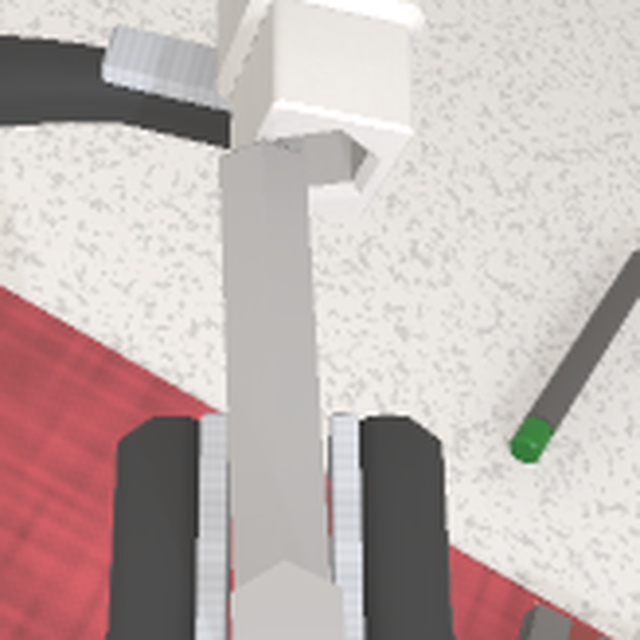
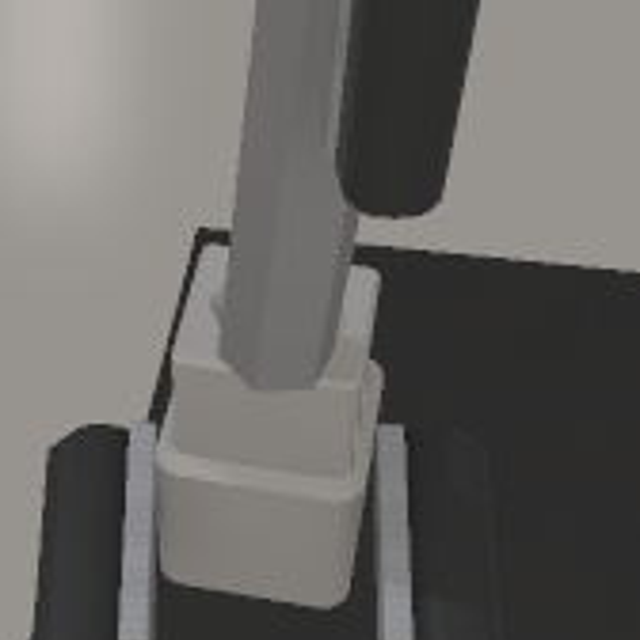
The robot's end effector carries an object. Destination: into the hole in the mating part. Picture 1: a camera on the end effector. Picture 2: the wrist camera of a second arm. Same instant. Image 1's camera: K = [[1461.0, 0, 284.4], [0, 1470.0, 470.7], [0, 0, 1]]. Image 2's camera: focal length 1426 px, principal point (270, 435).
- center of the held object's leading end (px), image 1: (261, 164)
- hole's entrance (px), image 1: (319, 167)
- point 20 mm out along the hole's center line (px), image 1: (323, 365)
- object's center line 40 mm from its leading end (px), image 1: (283, 605)
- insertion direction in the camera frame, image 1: [0.00, -0.90, 0.43]
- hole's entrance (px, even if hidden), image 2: (278, 310)
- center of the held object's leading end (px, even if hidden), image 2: (275, 358)
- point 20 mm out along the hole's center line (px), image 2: (292, 105)
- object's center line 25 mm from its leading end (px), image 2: (317, 78)
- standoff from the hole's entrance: 0.4 mm
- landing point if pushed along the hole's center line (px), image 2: (274, 362)
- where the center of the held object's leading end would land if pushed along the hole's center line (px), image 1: (261, 160)

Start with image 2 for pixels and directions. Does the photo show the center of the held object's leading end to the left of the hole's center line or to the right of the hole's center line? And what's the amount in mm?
left, 0.1 mm

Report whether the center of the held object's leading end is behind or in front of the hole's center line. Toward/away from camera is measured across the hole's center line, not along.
in front

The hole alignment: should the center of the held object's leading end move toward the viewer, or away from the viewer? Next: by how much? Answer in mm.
away, 5.2 mm

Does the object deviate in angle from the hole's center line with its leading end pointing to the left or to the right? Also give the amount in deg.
left, 3 degrees

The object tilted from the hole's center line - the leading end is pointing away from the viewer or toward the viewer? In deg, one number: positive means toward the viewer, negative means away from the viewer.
+3

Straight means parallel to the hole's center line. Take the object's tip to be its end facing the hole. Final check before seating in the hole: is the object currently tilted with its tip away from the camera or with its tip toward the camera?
It is tilted with its tip 3° toward the camera.

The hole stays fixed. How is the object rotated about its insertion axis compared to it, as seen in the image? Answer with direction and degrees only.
counterclockwise 18 degrees

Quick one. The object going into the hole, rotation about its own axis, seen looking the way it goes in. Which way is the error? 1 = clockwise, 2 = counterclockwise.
2
